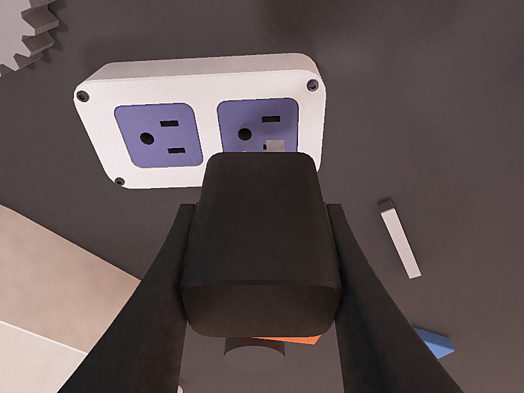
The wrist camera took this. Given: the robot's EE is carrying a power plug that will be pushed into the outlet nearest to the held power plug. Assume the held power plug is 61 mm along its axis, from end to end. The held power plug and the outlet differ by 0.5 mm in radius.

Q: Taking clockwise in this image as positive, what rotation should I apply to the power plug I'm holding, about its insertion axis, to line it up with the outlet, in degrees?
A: -3°

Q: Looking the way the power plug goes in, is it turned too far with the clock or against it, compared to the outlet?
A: With it

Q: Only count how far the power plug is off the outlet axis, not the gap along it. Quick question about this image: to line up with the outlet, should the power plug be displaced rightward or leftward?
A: It should be displaced leftward.

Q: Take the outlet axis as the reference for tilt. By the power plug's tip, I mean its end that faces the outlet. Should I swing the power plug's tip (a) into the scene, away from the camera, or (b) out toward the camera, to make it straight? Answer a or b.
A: a

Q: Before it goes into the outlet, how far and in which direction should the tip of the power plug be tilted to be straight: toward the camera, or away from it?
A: 3° away from the camera

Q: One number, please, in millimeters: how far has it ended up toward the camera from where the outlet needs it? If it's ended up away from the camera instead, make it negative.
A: -0.7 mm

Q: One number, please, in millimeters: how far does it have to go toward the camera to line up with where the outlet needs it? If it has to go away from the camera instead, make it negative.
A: +0.7 mm

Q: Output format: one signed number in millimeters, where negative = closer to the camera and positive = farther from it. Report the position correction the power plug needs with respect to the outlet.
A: -0.7
